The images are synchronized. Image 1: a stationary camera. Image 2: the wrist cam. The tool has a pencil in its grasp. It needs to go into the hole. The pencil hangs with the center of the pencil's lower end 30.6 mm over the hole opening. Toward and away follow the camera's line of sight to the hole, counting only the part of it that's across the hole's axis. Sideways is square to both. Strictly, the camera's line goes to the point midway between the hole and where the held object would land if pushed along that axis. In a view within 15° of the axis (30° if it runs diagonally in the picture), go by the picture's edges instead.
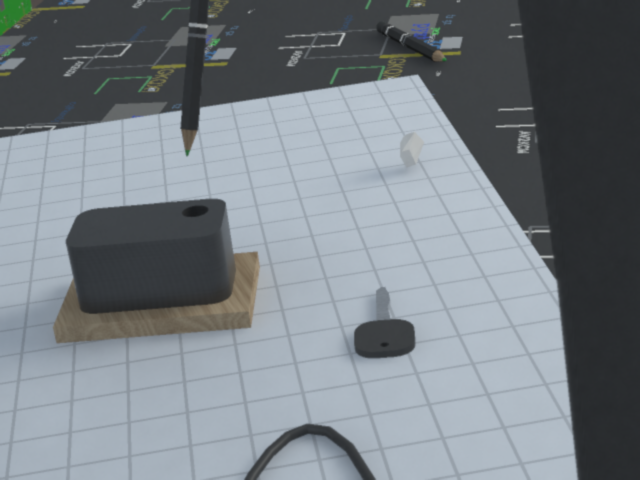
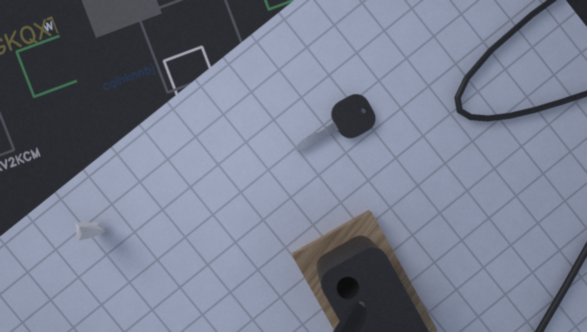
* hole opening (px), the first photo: [195, 211]
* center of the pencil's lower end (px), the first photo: [187, 156]
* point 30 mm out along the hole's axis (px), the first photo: [185, 154]
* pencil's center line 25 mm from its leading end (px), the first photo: [191, 104]
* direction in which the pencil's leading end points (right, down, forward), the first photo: [-0.10, 0.98, 0.14]
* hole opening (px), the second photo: [347, 287]
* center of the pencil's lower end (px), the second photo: [362, 302]
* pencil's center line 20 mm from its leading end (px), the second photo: [354, 317]
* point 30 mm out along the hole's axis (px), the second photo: [357, 307]
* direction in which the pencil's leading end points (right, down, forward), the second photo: [0.35, 0.01, 0.94]
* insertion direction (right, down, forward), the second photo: [-0.02, -0.01, 1.00]
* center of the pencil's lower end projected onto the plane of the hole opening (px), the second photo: [352, 283]
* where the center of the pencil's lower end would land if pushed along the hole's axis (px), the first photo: [196, 214]
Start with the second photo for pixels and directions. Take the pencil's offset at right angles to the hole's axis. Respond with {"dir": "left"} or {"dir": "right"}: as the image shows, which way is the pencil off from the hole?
{"dir": "right"}
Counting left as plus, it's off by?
-4 mm
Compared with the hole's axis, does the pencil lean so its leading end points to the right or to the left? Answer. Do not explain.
right
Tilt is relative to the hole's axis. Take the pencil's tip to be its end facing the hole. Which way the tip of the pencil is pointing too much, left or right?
It points too much to the right.
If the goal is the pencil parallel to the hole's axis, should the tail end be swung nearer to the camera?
no
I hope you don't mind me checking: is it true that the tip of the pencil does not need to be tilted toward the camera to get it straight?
No
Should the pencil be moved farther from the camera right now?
Yes
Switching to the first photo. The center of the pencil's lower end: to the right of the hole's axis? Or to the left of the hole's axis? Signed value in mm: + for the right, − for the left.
0
